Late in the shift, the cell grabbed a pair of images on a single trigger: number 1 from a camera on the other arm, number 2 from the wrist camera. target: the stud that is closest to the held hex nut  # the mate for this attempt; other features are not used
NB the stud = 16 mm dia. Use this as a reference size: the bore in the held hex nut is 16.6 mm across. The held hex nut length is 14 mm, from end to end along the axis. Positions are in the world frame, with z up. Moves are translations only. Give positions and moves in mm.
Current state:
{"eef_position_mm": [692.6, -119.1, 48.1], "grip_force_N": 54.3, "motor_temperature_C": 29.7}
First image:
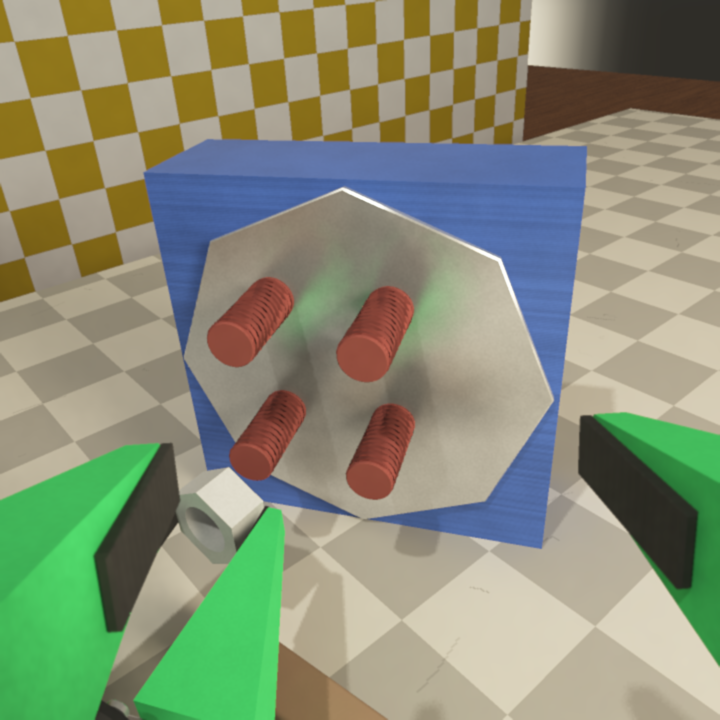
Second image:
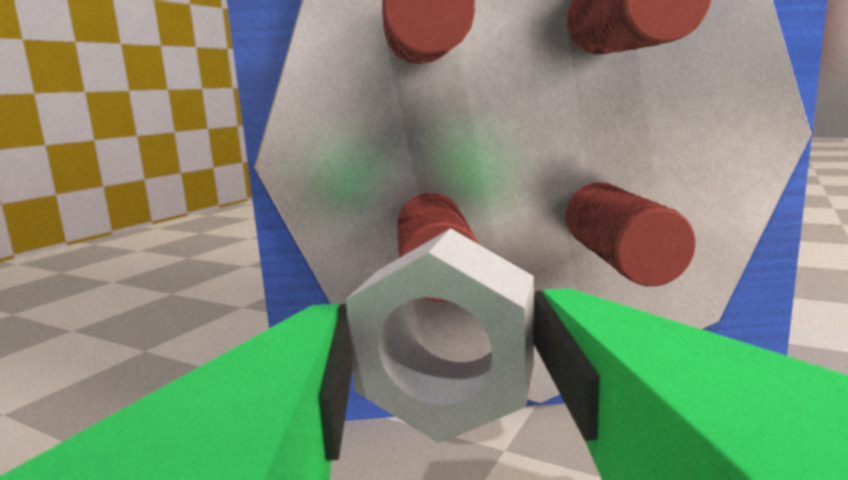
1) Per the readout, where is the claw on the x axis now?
692.6
